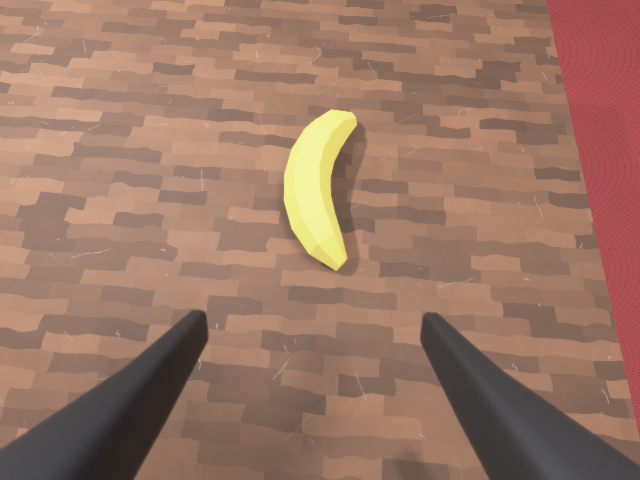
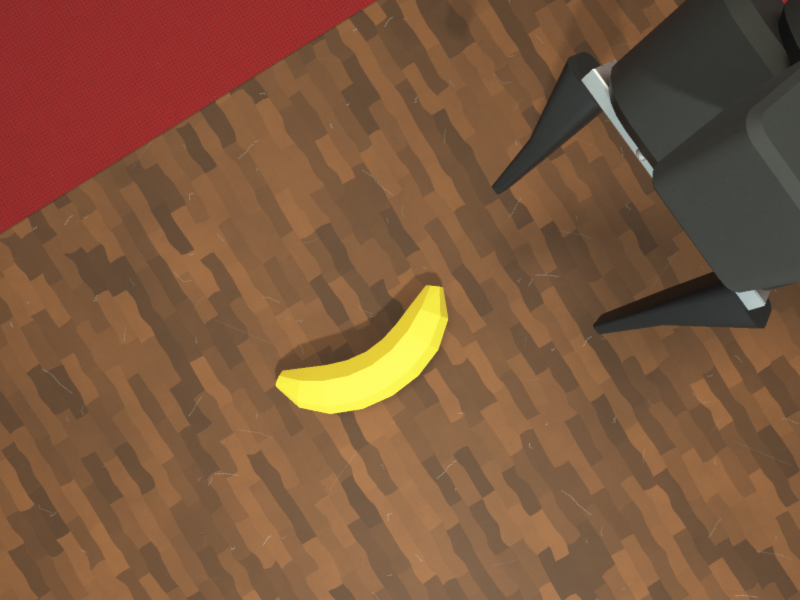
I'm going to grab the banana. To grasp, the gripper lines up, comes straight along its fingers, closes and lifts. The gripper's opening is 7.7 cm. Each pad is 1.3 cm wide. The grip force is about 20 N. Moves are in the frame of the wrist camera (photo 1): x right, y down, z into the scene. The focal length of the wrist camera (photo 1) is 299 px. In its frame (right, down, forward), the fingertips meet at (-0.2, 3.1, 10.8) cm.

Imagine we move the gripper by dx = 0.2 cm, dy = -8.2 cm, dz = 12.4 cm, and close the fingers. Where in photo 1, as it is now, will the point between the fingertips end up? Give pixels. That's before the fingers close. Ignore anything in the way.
(320, 175)

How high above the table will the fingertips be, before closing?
1.2 cm

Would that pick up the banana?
Yes.
